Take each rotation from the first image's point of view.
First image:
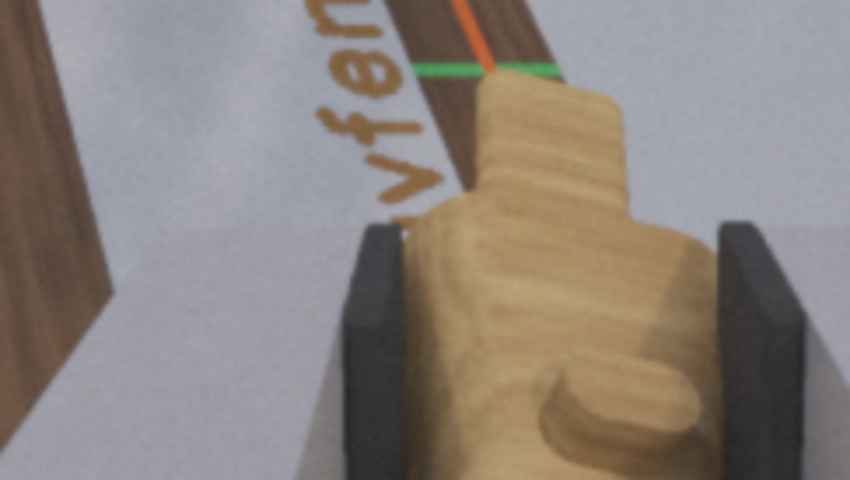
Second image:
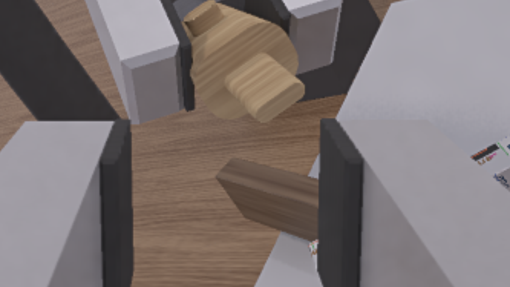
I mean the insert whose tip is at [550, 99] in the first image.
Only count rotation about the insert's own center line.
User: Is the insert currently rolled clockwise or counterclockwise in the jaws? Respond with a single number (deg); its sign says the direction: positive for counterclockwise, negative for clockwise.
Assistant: -20
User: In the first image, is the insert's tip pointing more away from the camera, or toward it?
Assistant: away
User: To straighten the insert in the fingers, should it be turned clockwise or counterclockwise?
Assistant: counterclockwise
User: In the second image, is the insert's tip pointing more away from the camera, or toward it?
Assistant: toward
